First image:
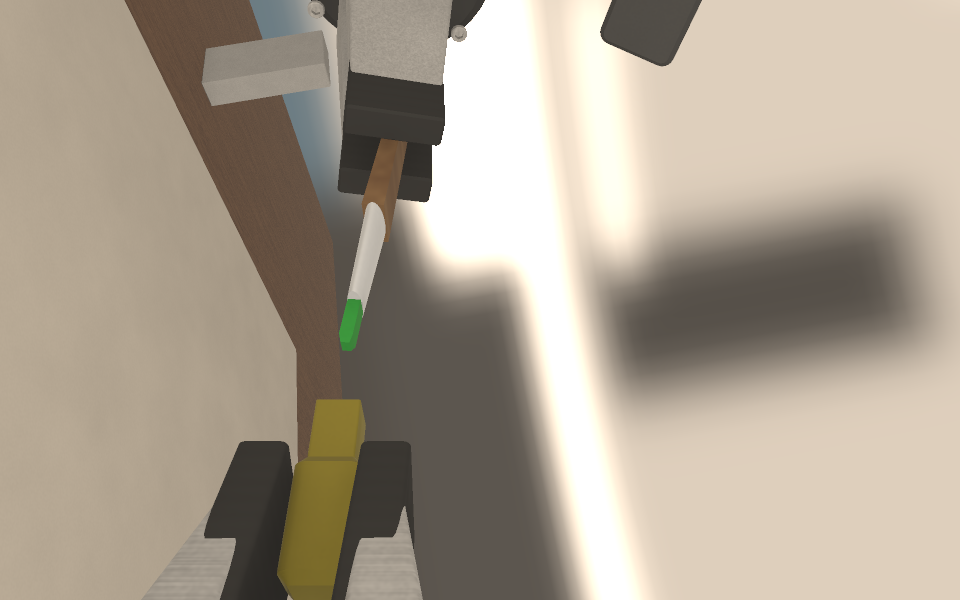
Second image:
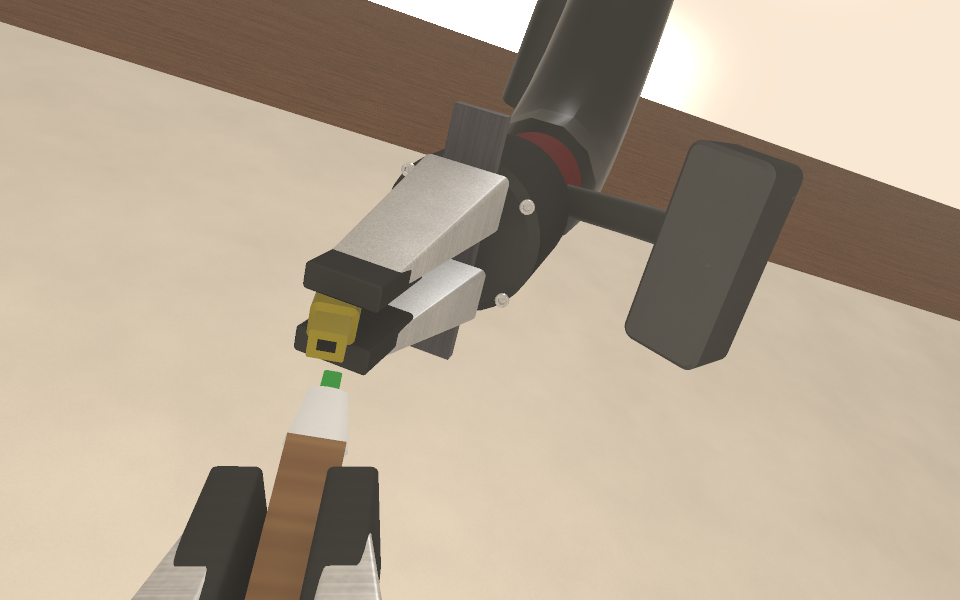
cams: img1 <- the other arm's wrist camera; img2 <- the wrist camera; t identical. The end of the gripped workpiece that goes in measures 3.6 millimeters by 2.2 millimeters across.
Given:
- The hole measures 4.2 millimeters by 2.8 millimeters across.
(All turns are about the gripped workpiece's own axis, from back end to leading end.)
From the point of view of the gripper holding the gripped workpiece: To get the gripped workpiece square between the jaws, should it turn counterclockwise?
yes

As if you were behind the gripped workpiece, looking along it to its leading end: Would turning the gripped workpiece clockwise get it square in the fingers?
no

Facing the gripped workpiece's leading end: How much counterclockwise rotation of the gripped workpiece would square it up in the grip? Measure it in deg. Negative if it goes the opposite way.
-11

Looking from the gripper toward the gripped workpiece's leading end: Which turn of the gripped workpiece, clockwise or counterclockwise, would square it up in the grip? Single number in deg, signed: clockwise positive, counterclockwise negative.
-11
